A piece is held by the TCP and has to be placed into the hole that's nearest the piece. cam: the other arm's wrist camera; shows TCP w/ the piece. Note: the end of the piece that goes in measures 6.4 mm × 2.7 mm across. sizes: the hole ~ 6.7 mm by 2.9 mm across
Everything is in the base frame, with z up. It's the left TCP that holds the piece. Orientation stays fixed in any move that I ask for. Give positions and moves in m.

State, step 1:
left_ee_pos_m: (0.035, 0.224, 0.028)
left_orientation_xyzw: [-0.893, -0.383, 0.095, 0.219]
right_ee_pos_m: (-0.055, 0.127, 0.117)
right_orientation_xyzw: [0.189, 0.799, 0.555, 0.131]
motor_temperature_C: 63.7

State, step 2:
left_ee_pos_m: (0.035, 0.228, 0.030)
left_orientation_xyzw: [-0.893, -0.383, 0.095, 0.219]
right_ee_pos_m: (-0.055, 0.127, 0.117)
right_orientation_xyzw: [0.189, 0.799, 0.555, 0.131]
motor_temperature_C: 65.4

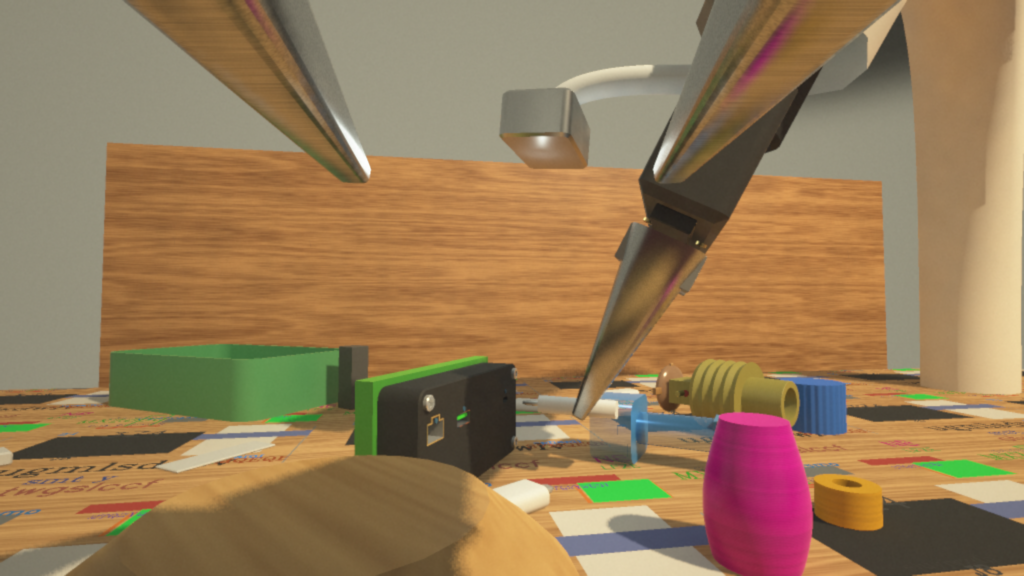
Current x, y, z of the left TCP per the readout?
(0.035, 0.228, 0.030)
